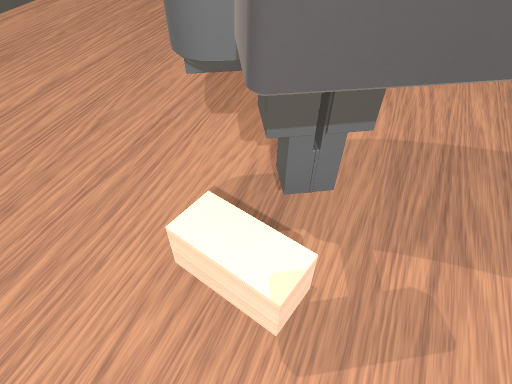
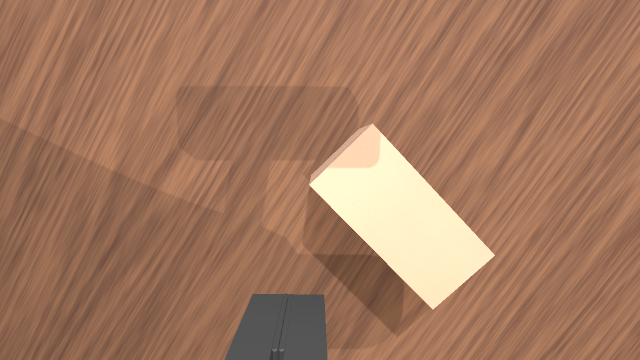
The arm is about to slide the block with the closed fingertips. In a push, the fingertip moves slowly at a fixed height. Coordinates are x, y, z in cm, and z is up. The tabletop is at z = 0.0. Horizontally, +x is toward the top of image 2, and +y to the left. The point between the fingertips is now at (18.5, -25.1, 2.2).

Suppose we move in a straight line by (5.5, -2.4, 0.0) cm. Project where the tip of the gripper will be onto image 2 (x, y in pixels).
(351, 182)

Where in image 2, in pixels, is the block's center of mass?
(392, 210)

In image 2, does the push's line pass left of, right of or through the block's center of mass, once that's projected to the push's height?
Left of it

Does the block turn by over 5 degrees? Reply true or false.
true

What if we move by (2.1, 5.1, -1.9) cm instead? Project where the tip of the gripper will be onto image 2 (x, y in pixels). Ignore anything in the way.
(177, 251)

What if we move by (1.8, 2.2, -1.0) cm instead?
(236, 266)

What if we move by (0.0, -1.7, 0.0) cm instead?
(332, 320)

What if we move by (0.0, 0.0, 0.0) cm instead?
(289, 320)
